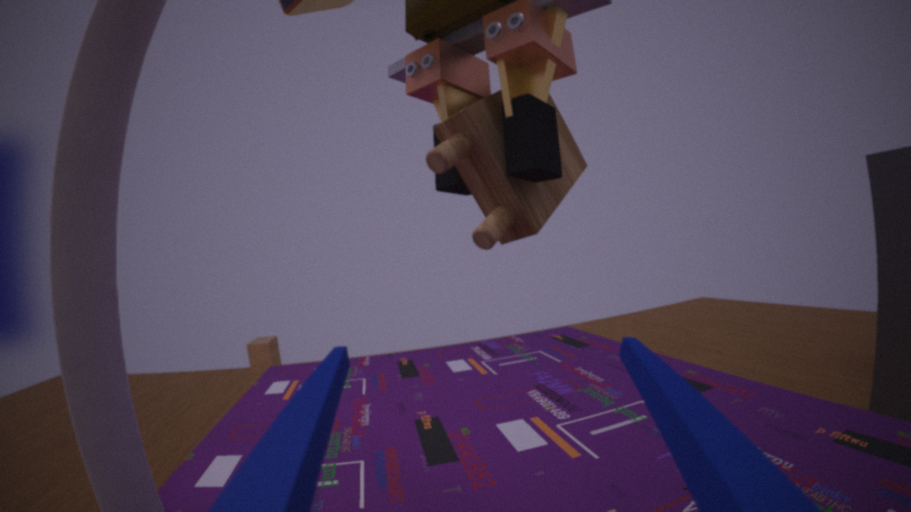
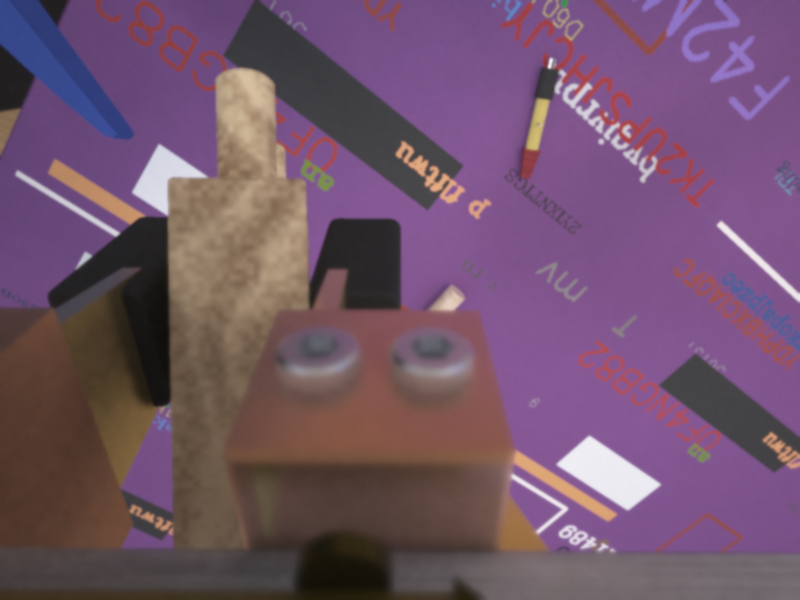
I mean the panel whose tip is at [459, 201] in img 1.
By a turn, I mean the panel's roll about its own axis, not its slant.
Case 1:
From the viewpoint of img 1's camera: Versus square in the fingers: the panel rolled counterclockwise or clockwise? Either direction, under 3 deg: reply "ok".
counterclockwise
